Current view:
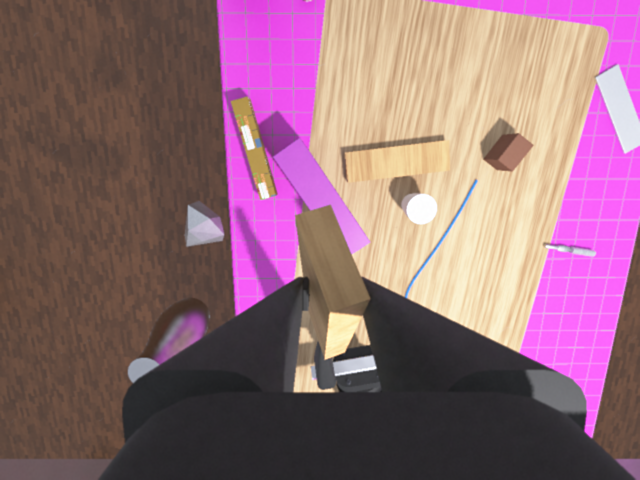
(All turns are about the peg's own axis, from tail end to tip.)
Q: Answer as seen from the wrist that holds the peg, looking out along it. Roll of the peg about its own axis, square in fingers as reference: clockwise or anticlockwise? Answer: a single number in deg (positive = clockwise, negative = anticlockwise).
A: -19
